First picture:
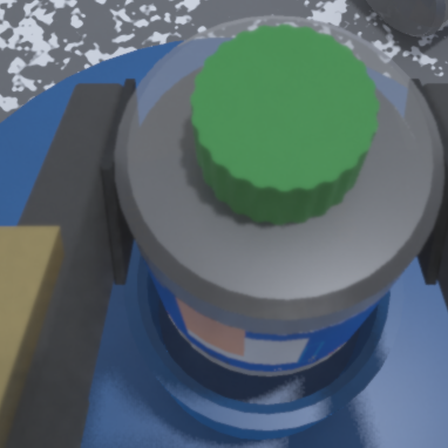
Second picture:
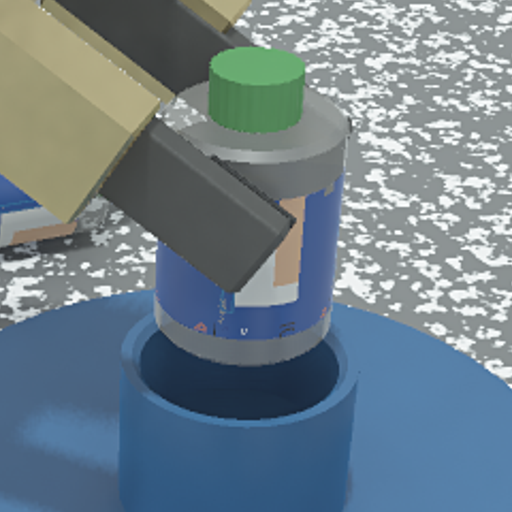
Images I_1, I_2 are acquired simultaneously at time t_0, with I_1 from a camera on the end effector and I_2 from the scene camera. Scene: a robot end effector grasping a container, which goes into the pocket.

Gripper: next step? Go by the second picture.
It's lined up and straight, so slide it straight in.
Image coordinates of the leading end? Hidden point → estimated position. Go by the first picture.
[265, 262]
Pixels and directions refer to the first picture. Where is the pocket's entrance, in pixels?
[263, 275]
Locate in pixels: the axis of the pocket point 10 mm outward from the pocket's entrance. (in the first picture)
[265, 263]
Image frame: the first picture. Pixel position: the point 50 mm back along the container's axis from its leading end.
[276, 169]
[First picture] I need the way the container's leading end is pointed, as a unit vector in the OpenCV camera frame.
[0.00, 0.48, 0.88]
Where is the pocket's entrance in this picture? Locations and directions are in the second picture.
[239, 356]
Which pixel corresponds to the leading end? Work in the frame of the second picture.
[241, 321]
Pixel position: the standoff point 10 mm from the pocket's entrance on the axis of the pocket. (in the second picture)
[241, 324]
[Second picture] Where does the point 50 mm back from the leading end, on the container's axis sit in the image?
[252, 145]
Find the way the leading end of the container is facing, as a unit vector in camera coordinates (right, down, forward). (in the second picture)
[0.00, 0.84, 0.55]
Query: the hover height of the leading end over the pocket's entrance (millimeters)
10.9 mm
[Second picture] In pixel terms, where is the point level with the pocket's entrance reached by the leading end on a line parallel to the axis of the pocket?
[239, 356]
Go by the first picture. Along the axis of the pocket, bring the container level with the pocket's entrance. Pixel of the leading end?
[263, 275]
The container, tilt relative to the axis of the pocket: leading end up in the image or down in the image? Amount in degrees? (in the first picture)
0°
